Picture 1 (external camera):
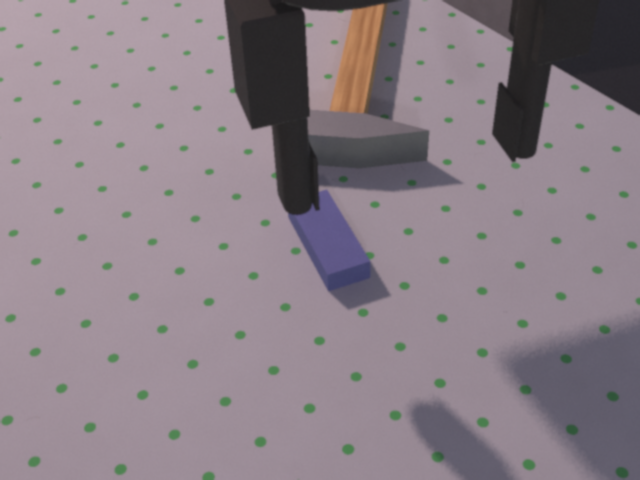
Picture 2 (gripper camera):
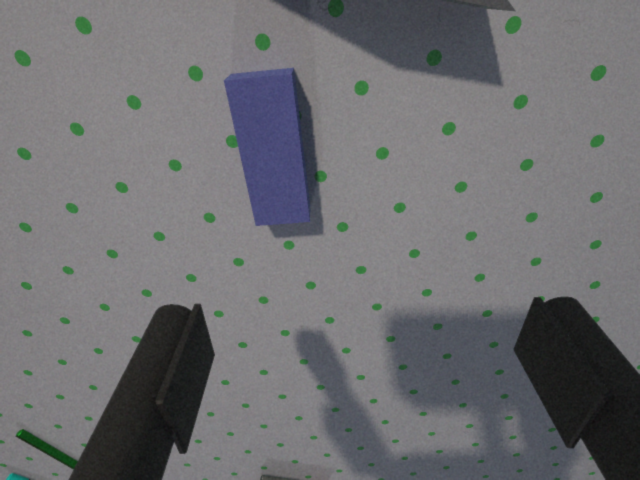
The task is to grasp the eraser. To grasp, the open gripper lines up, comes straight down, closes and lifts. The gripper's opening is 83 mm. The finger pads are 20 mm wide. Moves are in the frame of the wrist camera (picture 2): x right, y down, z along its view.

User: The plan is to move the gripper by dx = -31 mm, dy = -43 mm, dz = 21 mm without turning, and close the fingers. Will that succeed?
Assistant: No.

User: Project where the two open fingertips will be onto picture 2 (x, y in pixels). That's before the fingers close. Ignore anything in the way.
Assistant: (132, 180) and (389, 174)

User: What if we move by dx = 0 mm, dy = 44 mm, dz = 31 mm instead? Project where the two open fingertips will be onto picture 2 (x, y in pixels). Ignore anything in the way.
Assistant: (235, 434) and (473, 431)

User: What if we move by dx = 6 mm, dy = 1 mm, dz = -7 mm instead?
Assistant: (226, 341) and (562, 335)

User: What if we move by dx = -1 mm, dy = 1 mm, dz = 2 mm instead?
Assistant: (205, 332) and (512, 327)

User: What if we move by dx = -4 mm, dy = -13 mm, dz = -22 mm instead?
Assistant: (156, 292) and (560, 284)

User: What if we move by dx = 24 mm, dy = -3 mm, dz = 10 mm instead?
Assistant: (301, 313) and (587, 307)

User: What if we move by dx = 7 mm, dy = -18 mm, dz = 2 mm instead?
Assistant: (237, 261) and (544, 255)

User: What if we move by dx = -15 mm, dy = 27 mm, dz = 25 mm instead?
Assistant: (185, 390) and (433, 386)

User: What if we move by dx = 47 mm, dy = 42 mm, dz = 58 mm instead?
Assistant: (360, 396) and (557, 393)
